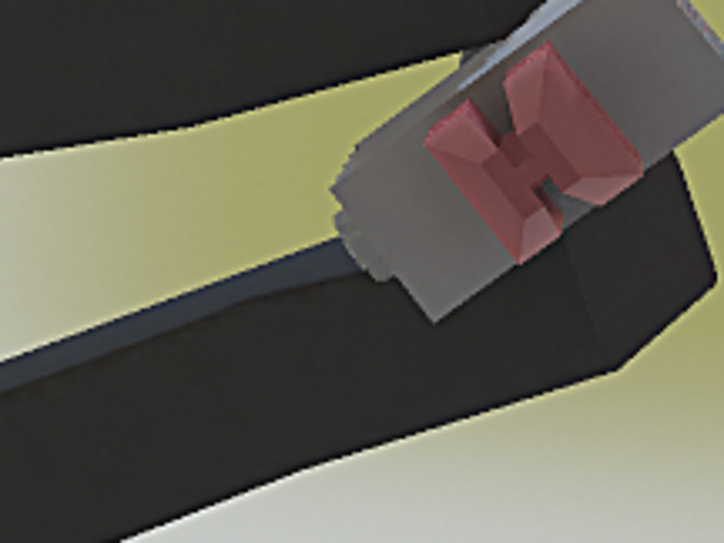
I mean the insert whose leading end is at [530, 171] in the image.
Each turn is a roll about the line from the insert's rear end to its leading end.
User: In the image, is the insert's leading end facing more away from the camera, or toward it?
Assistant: Toward

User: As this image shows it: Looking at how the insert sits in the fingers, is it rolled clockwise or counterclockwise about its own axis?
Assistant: Counterclockwise
